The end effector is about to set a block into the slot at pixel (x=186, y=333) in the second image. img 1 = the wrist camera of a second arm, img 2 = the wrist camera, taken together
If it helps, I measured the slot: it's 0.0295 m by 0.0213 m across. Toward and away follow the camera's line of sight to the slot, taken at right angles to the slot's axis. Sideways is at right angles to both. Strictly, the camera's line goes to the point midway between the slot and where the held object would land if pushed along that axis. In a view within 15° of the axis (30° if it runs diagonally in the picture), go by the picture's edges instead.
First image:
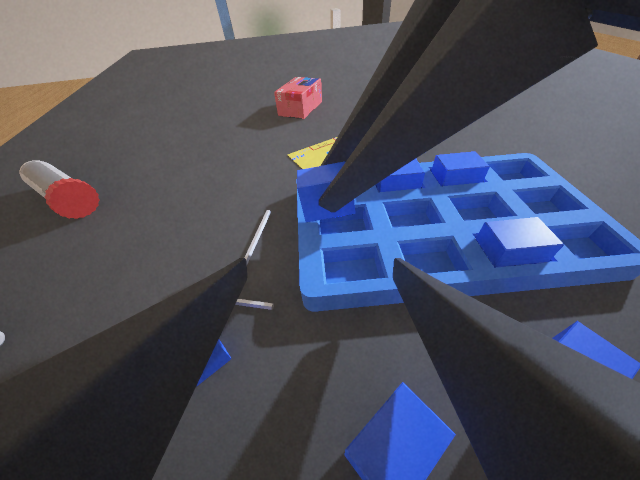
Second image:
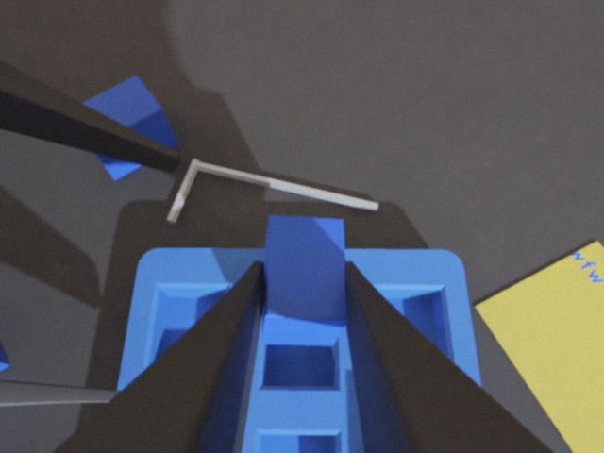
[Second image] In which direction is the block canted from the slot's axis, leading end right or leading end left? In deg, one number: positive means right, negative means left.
-9
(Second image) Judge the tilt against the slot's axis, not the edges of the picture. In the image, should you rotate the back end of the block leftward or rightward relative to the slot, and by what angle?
Leftward, 9°
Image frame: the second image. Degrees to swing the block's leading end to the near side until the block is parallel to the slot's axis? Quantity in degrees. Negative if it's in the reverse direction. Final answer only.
-1
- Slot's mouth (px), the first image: (352, 262)
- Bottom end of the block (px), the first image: (328, 208)
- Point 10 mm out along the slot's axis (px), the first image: (353, 250)
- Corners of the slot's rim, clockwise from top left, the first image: (322, 249), (376, 244), (385, 276), (326, 282)
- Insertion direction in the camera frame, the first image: [0.06, 0.68, 0.73]
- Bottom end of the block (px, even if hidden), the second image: (297, 297)
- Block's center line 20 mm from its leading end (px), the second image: (305, 268)
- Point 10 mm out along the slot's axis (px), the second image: (178, 326)
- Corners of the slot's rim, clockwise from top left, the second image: (158, 286), (225, 287), (217, 385), (144, 384)
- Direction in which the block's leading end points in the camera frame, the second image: [-0.12, 0.50, 0.86]
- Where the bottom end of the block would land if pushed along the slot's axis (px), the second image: (297, 306)
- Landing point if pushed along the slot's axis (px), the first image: (329, 220)
